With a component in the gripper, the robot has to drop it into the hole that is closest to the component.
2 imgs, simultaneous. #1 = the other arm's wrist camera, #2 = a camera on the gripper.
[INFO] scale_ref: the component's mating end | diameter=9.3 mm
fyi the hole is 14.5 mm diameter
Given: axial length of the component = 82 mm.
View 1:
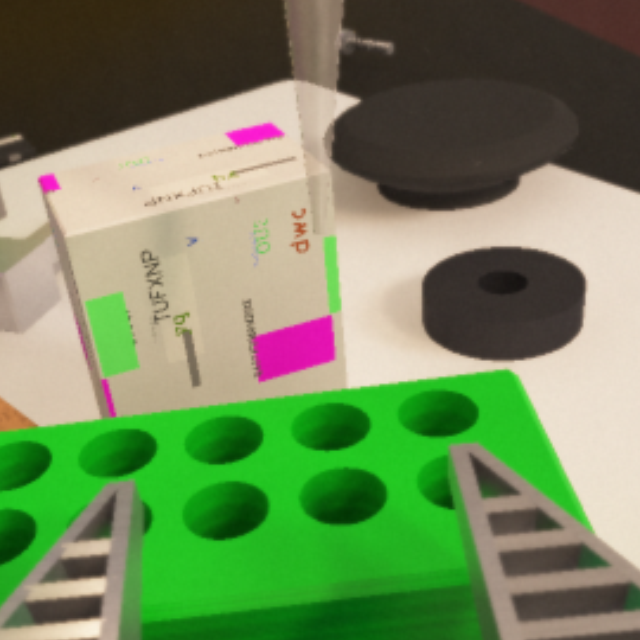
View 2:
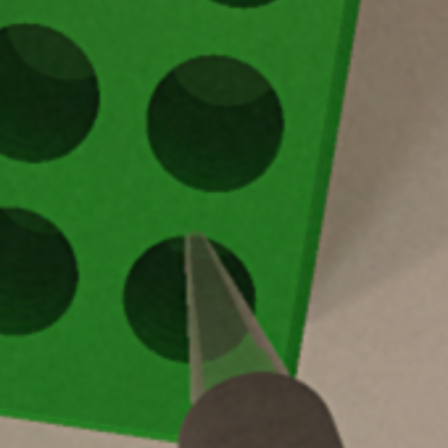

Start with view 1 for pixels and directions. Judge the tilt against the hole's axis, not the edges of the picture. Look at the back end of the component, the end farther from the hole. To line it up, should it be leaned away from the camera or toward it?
Toward it
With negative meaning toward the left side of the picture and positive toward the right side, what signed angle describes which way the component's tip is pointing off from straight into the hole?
-3.7°
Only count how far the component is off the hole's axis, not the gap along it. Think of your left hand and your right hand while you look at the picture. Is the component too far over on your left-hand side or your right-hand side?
It's too far over on the right-hand side.
